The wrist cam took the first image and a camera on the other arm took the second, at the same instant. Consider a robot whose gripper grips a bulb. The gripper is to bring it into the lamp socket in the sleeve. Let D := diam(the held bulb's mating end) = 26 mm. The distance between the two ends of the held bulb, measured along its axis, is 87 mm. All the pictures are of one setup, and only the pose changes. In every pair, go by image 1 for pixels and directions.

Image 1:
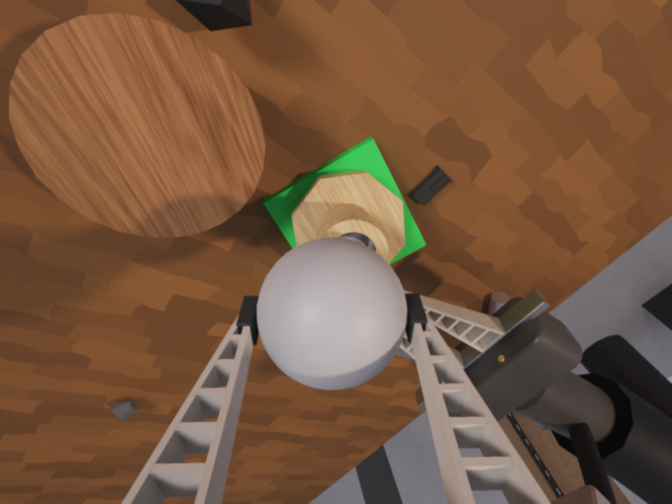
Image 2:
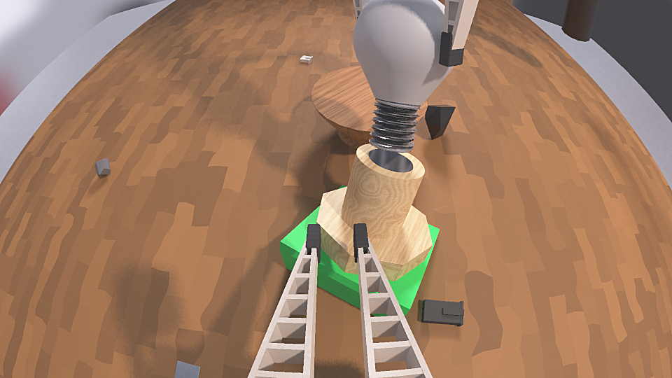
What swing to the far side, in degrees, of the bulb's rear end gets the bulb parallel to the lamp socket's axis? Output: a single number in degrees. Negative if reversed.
4
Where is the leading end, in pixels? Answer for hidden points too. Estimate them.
(346, 257)
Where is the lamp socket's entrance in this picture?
(352, 254)
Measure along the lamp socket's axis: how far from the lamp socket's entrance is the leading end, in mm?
7 mm

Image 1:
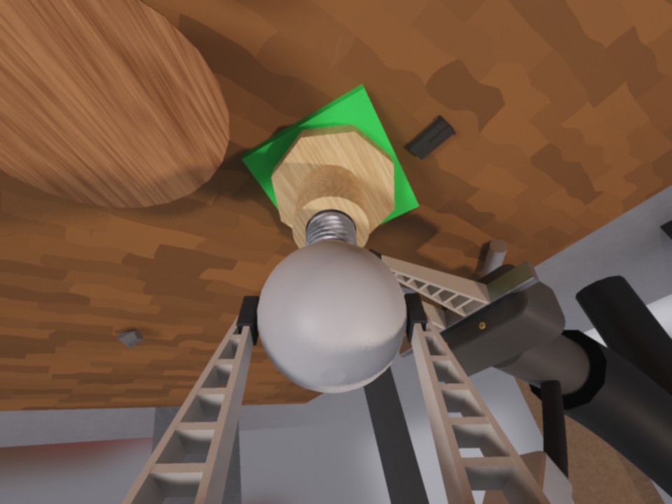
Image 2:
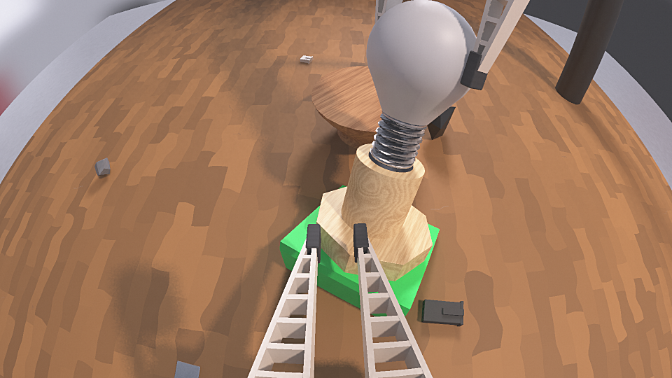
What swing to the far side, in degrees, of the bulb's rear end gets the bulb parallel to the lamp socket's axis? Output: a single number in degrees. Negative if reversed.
0
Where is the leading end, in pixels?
(331, 232)
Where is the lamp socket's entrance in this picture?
(331, 231)
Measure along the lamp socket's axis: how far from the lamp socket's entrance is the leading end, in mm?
1 mm

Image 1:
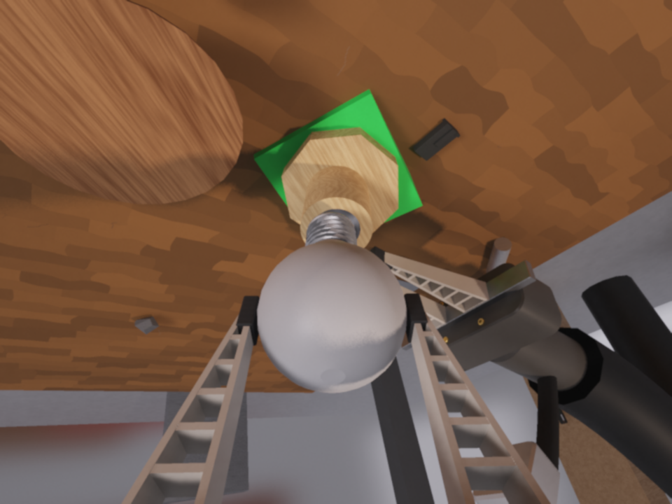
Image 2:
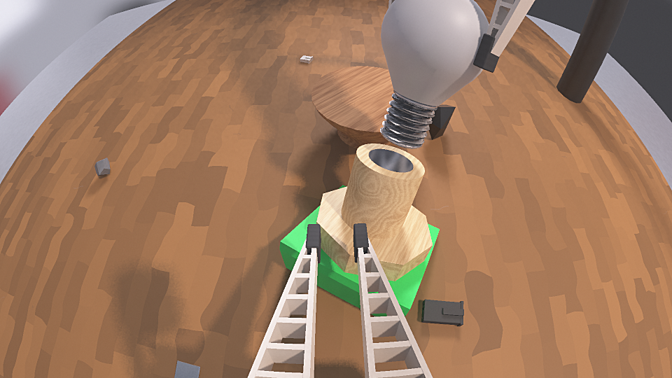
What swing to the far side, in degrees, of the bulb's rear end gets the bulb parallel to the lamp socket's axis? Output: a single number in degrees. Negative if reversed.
1
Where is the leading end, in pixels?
(331, 232)
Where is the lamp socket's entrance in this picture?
(336, 229)
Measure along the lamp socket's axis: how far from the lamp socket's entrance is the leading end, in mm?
12 mm

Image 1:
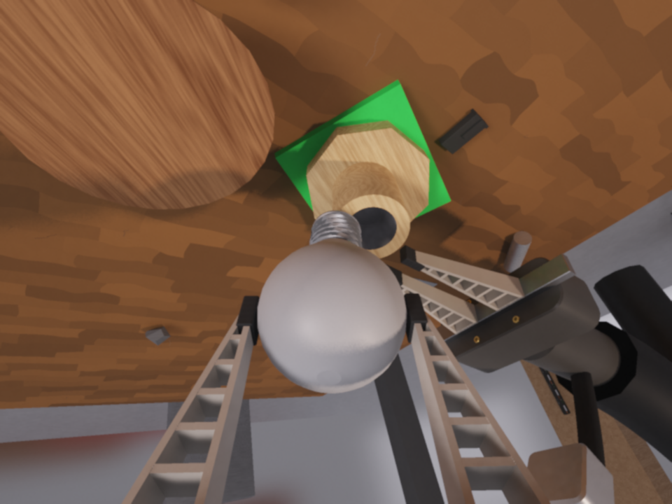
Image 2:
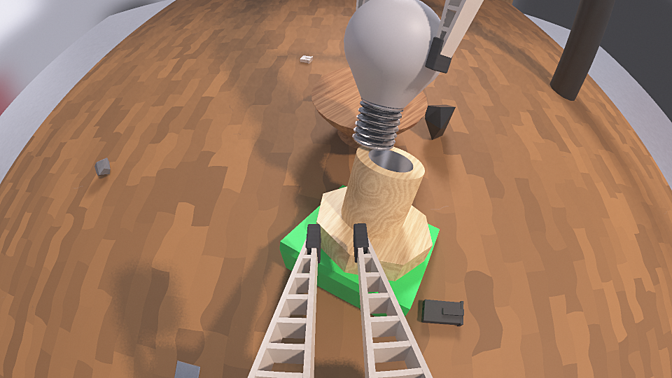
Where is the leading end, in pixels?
(336, 230)
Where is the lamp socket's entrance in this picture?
(371, 229)
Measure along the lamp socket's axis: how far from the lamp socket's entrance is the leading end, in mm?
2 mm
